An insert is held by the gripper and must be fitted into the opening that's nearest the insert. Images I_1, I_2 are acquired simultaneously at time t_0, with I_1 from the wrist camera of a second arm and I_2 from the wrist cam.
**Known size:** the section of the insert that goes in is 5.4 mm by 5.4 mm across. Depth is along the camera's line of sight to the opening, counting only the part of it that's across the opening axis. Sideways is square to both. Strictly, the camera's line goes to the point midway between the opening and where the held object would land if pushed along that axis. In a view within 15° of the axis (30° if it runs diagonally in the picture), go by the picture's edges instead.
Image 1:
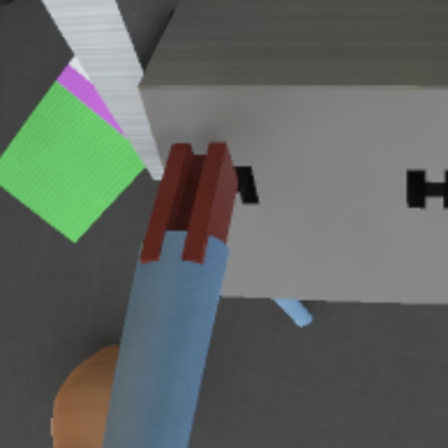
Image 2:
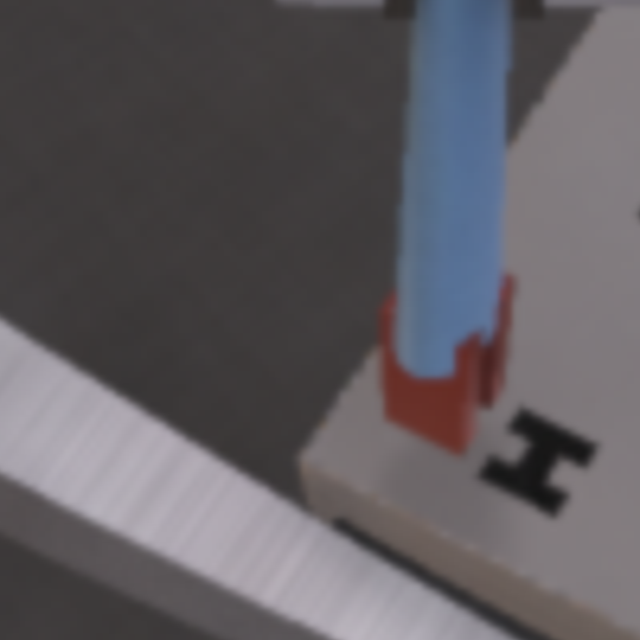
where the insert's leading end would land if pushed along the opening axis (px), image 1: (212, 141)
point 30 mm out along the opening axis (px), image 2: (542, 203)
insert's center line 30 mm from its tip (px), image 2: (456, 123)
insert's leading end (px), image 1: (206, 161)
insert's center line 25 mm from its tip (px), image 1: (153, 399)
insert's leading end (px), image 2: (443, 404)
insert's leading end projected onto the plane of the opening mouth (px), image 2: (445, 425)
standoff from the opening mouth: 2.9 mm
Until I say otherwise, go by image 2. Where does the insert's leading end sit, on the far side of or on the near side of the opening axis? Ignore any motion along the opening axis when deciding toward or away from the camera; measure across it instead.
far side
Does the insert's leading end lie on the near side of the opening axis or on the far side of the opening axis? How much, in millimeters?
far side, 2.7 mm
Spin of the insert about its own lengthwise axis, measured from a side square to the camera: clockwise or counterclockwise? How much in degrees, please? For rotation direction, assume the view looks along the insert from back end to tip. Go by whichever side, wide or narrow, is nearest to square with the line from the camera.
clockwise, 26.2 deg
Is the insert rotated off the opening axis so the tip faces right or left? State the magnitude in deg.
left, 3.0 deg
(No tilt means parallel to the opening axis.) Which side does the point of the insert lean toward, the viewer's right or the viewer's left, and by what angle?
The viewer's left, 3.0°
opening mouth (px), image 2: (538, 461)
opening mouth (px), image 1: (229, 185)
